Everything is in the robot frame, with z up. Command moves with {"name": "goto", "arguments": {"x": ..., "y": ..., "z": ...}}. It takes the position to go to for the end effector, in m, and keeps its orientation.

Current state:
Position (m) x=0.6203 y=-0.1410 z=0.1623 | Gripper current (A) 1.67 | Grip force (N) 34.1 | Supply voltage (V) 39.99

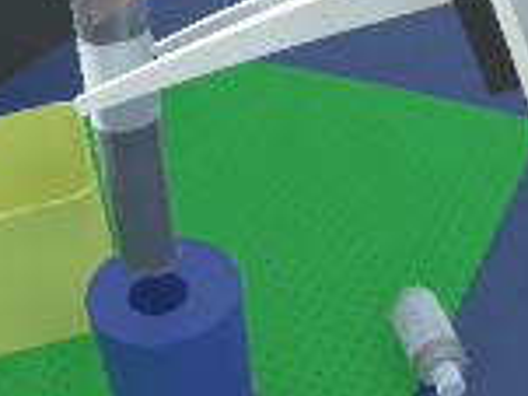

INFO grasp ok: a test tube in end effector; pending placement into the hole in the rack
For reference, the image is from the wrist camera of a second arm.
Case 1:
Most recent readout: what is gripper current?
1.67 A
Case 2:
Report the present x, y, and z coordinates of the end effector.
x=0.6203 y=-0.1410 z=0.1623
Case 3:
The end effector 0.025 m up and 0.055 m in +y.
{"name": "goto", "arguments": {"x": 0.6203, "y": -0.0860, "z": 0.1873}}
